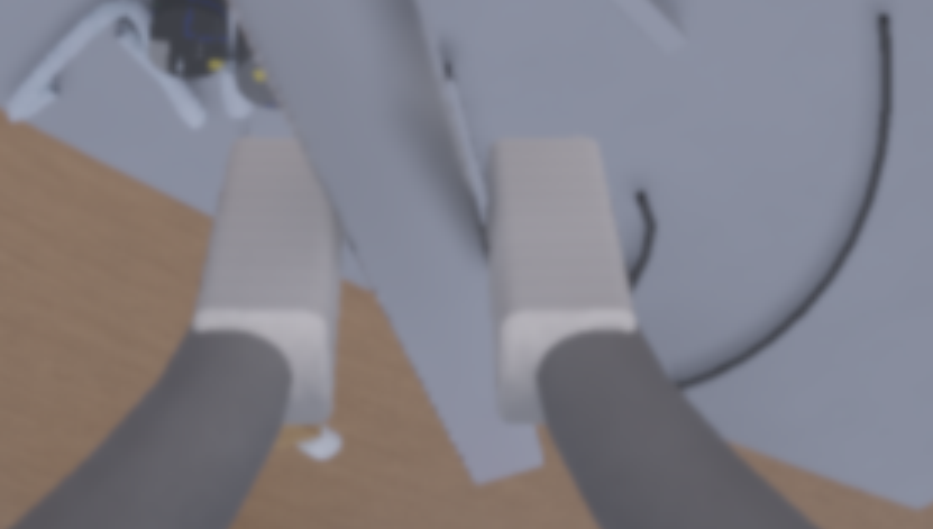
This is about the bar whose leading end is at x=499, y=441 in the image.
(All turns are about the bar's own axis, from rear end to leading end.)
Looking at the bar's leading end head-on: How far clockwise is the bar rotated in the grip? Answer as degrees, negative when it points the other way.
14

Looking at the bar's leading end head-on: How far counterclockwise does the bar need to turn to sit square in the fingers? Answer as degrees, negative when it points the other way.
14

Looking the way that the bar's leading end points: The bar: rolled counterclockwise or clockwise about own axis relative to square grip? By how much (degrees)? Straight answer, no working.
counterclockwise, 14 degrees
